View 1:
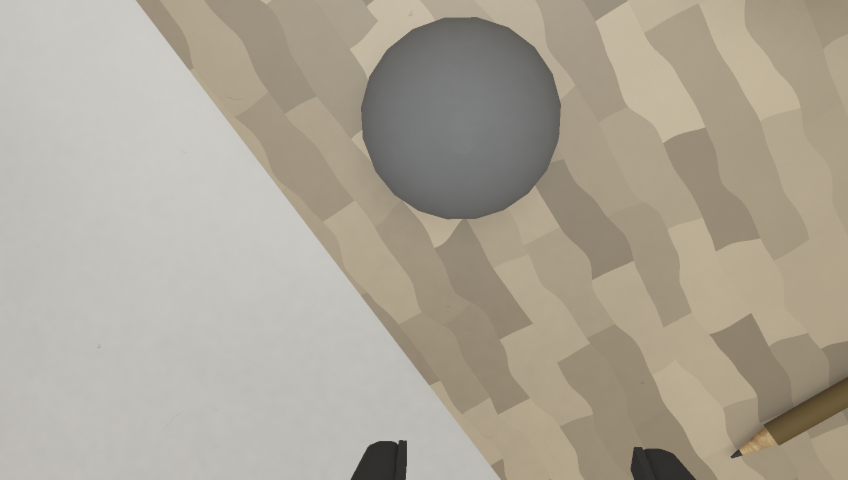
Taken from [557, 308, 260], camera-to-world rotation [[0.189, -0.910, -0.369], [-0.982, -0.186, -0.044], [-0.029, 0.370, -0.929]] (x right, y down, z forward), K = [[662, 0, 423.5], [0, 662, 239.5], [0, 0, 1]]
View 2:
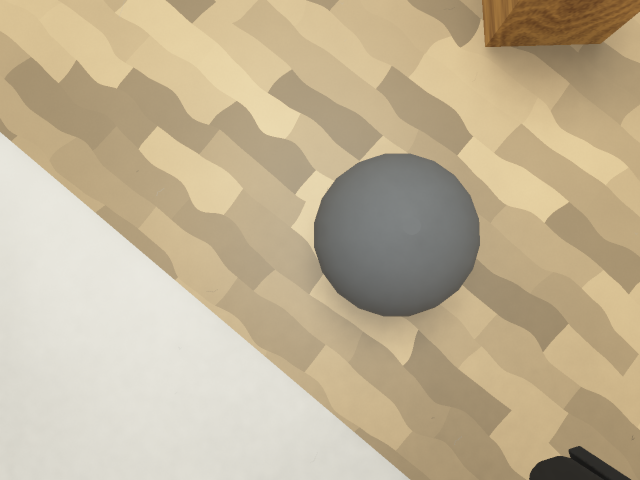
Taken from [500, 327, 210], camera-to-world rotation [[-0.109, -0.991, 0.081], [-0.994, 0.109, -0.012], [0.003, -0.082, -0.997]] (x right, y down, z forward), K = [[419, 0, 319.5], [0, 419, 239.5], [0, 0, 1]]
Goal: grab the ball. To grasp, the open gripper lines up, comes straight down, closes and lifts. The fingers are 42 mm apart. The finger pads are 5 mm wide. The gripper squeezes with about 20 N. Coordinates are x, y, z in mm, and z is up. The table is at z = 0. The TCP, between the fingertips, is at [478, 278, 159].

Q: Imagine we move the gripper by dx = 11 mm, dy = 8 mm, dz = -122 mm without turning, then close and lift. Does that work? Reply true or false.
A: false

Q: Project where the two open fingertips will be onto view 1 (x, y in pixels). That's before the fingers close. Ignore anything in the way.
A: [408, 192] and [527, 194]
